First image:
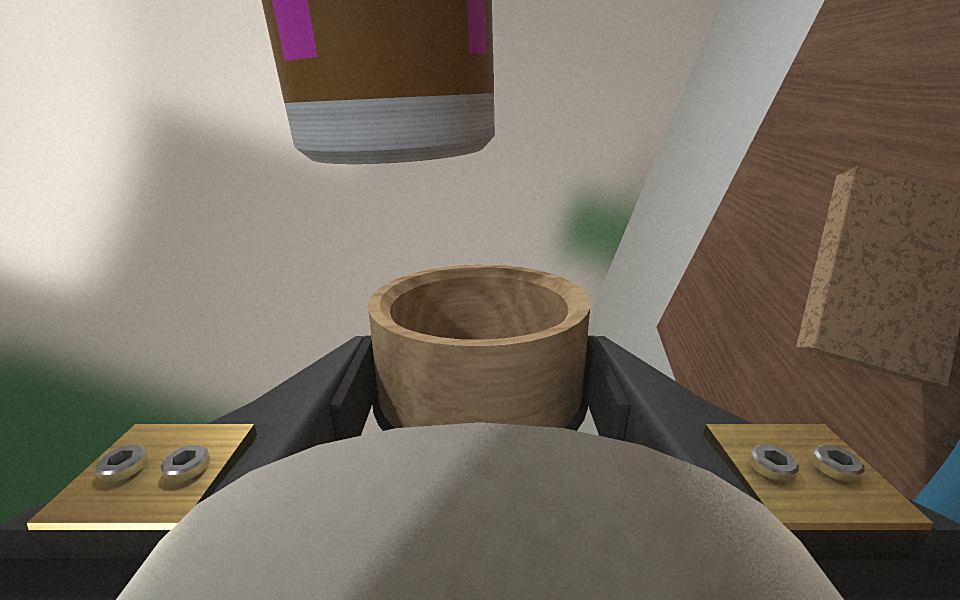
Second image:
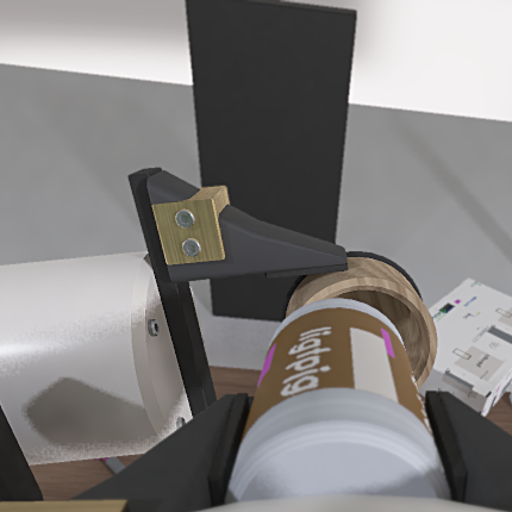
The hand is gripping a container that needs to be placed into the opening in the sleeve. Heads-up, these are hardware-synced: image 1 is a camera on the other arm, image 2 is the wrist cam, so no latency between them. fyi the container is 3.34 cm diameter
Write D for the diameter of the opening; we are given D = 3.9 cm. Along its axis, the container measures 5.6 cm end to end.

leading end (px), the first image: (399, 151)
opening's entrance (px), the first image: (479, 295)
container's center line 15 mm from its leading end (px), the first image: (387, 51)
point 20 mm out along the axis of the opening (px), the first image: (478, 203)
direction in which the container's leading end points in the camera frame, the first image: [0.04, 0.90, 0.44]
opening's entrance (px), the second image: (362, 351)
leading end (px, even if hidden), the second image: (336, 361)
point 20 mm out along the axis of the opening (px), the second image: (371, 383)
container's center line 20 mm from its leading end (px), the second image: (337, 402)
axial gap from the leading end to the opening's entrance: 30.6 mm
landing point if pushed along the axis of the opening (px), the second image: (327, 314)
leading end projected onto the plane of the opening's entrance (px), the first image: (411, 312)
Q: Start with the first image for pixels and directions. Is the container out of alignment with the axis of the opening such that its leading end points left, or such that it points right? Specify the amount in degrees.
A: 2° right
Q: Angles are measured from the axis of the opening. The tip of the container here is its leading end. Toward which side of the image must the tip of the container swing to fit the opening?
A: Left
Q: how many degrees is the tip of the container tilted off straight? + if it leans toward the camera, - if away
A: -4°
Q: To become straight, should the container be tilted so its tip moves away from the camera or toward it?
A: It should be tilted so its tip moves toward the camera.
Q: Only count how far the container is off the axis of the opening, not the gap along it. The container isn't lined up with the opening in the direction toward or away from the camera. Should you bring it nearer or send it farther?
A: Farther
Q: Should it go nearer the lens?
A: No
